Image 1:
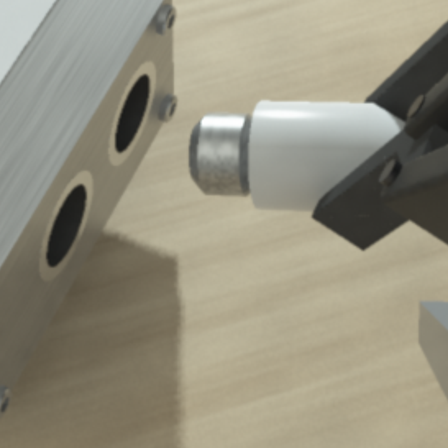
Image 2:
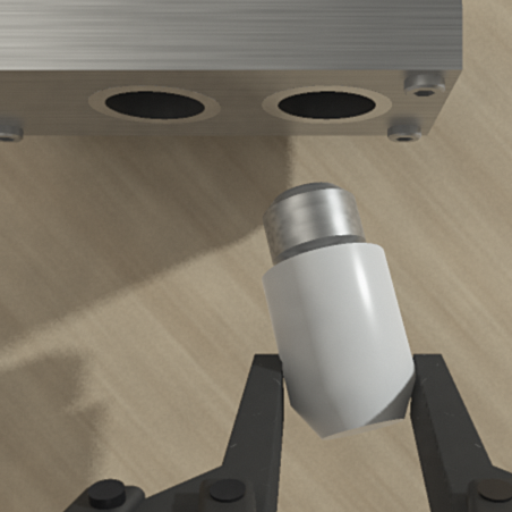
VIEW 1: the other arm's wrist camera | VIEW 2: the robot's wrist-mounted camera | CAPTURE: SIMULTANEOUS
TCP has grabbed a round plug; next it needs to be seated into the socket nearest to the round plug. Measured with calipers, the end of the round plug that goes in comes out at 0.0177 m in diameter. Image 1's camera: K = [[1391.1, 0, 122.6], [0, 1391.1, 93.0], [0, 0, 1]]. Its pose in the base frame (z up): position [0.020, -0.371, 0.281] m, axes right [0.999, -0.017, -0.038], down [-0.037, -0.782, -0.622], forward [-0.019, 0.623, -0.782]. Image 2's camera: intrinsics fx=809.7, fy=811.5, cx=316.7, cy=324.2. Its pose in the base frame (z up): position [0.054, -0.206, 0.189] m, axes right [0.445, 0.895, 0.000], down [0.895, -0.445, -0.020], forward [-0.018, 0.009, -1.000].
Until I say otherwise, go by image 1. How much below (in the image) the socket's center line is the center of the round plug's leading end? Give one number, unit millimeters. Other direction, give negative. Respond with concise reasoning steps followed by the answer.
Leading end at (195, 153), socket at (132, 113)
Gap along the axis ≈ 16.9 mm
Pushed straight in, it lands at (124, 127)
Its miss has a component of 16.1 px toward the bottom of the picture
Scale that way ≈ 4.57 px/mm
Offset = 16.1 / 4.57 = 3.5 mm
=> 3.5

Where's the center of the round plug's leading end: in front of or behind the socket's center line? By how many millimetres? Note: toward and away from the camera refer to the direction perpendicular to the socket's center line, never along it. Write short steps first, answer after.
Image 1: leading end at (195, 153), socket at (132, 113)
Image 2: leading end at (305, 196), socket at (326, 105)
Let g be the gap along the axis, d the offset away from image 1's camera, and s the offset downward in image 1
s ≈ 3.5 mm
In image 1 it looks 15.7 mm out along the axis: 0.96 g + 0.28 d = 15.7
In image 2 it looks -4.0 mm across the axis (right is positive): 0.55 d - 0.84 s = -4.0
Solving: g = 16.9 mm, d = -1.9 mm
=> 1.9 mm in front

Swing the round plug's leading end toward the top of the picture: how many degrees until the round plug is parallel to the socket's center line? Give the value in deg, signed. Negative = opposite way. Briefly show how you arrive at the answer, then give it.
Leading end at (195, 153)
30 mm back along its center line: (335, 157)
If it were straight, that would be at (328, 200)
The difference has a component of 42.7 px toward the top of the picture
At about 4.8 px/mm, that's 42.7 / 4.8 = 8.9 mm
Its tail end leans asin(8.9 / 30) = 17° that way, so its leading end points toward the bottom of the picture
=> 17
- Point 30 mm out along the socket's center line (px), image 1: (259, 158)
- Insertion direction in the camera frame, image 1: [-0.90, -0.32, 0.29]
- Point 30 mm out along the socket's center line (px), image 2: (326, 266)
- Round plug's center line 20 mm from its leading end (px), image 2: (330, 297)
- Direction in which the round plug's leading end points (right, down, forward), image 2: [-0.23, -0.95, 0.21]
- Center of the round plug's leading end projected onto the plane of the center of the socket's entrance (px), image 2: (305, 106)
